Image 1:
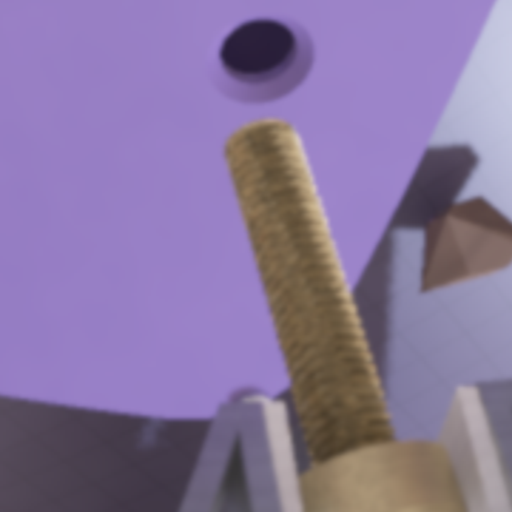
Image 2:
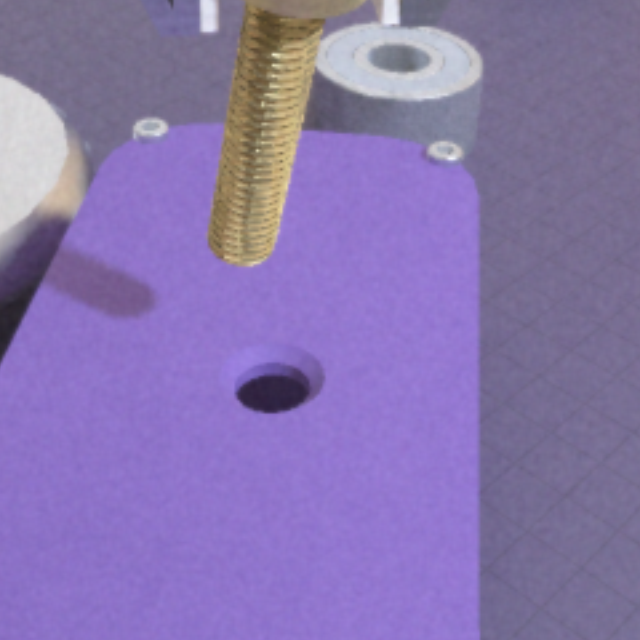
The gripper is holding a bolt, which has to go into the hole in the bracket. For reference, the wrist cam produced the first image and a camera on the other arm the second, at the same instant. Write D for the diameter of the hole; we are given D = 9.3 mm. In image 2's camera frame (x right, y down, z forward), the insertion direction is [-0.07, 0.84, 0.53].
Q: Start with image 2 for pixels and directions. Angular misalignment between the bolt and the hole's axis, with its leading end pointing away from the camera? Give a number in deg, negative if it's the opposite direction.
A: 13
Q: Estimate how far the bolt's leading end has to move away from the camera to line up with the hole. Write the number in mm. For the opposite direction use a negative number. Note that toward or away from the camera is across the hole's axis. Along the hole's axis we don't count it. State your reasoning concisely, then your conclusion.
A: Image 2: leading end at (240, 242), hole at (272, 376)
Image 1: leading end at (258, 140), hole at (260, 59)
Let g be the gap along the axis, d the offset away from image 2's camera, and s the offset to the right in image 2
s ≈ -3.6 mm
In image 2 it looks 15.4 mm out along the axis: 0.75 g + 0.66 d + 0.01 s = 15.4
In image 1 it looks 8.0 mm out along the axis: 0.59 g - 0.74 d + 0.32 s = 8.0
Solving: g = 18.5 mm, d = 2.4 mm
Answer: -2.4
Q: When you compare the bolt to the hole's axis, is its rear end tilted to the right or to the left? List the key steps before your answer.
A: Leading end at (240, 242)
30 mm back along its center line: (279, 42)
If it were straight, that would be at (237, 3)
The difference has a component of 41.5 px to the right
At about 10.04 px/mm, that's 41.5 / 10.04 = 4.1 mm
Its rear end leans asin(4.1 / 30) = 8° that way, so its leading end points to the left
Answer: right
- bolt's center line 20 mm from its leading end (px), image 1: (309, 301)
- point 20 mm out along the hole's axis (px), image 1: (291, 167)
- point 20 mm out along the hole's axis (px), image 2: (272, 243)
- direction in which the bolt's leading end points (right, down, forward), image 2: [-0.24, 0.69, 0.68]
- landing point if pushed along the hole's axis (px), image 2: (242, 365)
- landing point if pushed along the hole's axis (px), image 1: (233, 41)
